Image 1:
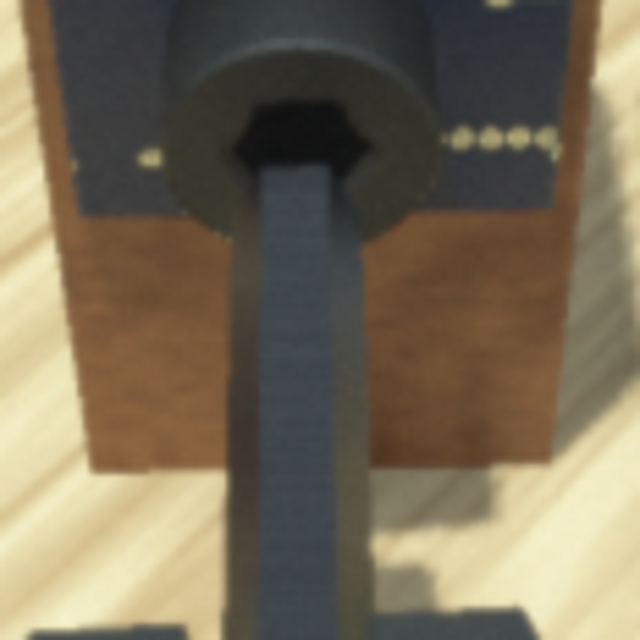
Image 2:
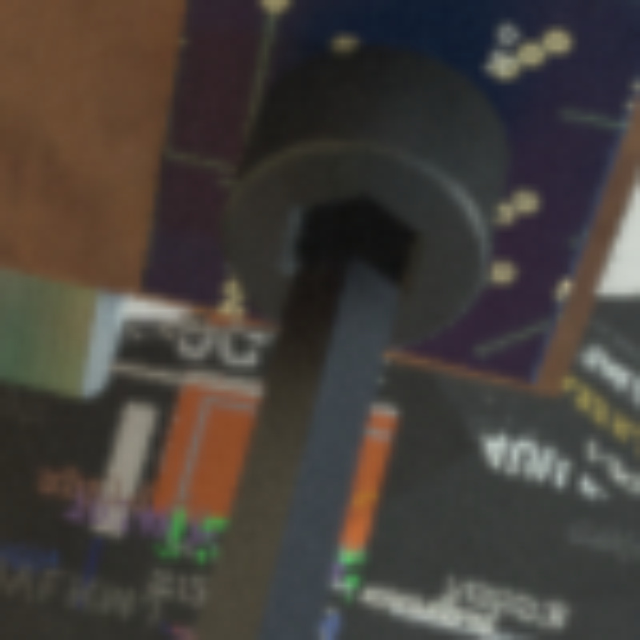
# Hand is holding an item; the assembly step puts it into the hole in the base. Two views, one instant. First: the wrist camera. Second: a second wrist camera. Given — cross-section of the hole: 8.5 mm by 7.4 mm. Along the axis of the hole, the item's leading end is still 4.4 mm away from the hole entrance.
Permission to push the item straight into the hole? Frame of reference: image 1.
Yes. It's lined up and straight, so push it straight in.
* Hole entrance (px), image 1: (300, 157)
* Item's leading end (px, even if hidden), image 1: (296, 204)
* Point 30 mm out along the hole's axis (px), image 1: (302, 542)
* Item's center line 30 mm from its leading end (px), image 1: (298, 608)
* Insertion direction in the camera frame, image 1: [-0.01, -0.76, 0.65]
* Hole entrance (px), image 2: (351, 253)
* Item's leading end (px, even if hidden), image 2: (342, 296)
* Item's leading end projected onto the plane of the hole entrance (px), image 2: (354, 250)
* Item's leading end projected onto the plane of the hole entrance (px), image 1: (295, 155)
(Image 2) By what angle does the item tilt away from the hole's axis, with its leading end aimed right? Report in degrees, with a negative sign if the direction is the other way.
-0.2
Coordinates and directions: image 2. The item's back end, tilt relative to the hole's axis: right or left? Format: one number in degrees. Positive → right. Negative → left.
+0.2
